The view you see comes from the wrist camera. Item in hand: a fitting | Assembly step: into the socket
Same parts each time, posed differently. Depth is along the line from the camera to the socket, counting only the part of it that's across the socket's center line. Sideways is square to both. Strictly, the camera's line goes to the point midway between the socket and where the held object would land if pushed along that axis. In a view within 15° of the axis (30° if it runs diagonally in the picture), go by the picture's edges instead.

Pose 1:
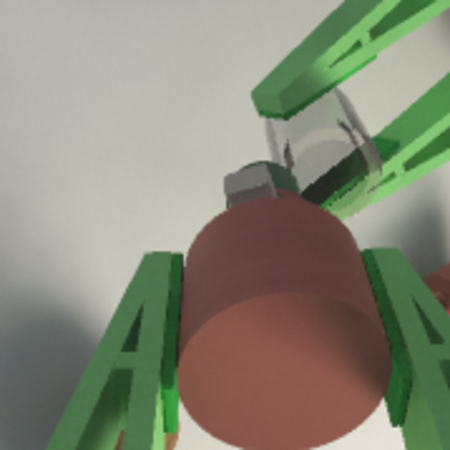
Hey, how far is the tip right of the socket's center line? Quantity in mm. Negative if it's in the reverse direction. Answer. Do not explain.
-12
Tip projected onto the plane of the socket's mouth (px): (260, 177)
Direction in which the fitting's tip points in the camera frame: [0.04, -0.47, 0.88]
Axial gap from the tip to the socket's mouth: 6 mm

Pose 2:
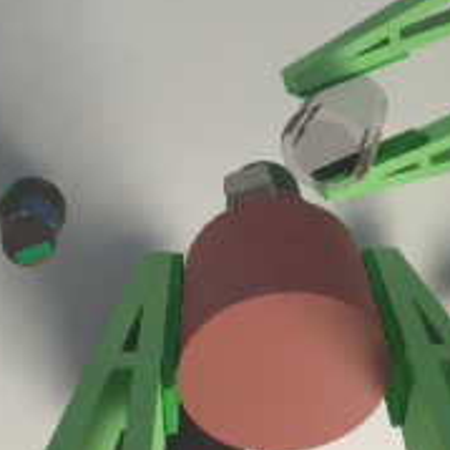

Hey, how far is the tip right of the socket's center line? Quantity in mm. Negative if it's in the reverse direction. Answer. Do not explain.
-6
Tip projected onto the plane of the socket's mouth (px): (304, 126)
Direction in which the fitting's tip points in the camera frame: [0.04, -0.47, 0.88]
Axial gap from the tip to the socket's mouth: 29 mm

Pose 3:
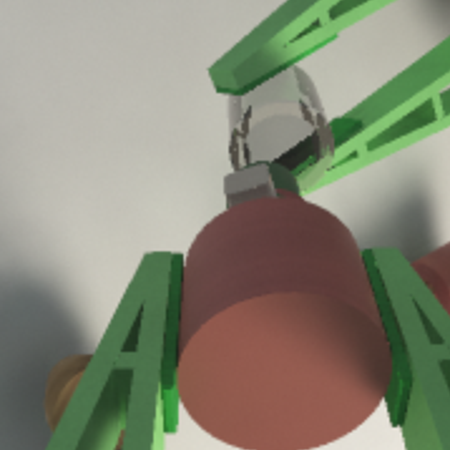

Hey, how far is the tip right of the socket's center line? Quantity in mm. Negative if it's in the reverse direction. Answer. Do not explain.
-4
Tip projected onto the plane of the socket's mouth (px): (259, 164)
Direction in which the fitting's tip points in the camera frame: [0.04, -0.47, 0.88]
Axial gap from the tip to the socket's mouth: 11 mm
